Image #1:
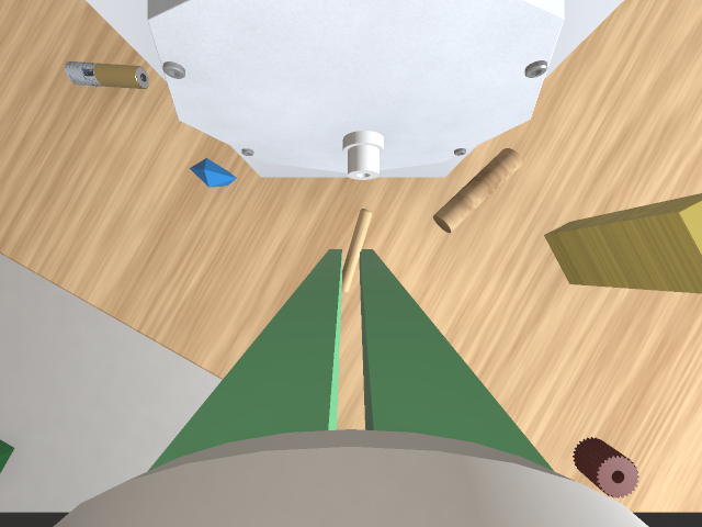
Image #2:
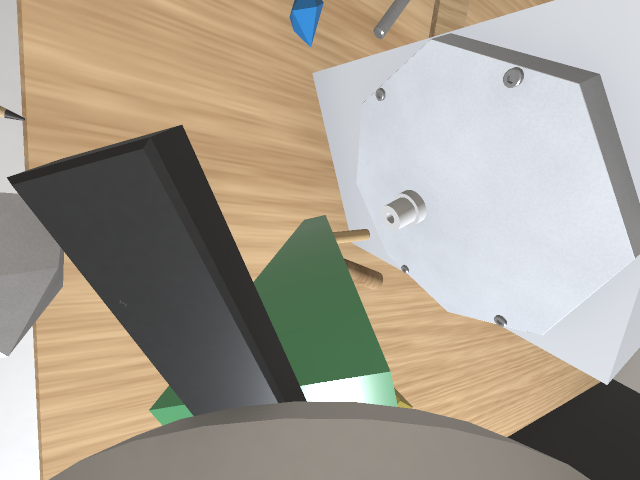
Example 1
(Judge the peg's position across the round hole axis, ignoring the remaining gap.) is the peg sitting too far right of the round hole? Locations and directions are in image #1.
yes

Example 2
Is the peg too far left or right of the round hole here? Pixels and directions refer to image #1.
right

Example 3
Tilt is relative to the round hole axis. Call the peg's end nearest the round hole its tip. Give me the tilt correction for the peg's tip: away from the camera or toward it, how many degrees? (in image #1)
Away from the camera, 11°

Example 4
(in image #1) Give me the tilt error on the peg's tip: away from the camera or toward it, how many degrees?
Toward the camera, 11°

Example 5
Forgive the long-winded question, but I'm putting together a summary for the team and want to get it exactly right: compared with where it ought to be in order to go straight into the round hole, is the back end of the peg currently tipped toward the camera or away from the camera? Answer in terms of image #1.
Away

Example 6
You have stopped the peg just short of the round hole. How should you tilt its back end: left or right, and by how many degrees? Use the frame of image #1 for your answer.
Right, 17°

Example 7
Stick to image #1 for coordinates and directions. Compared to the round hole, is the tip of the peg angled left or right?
Right.
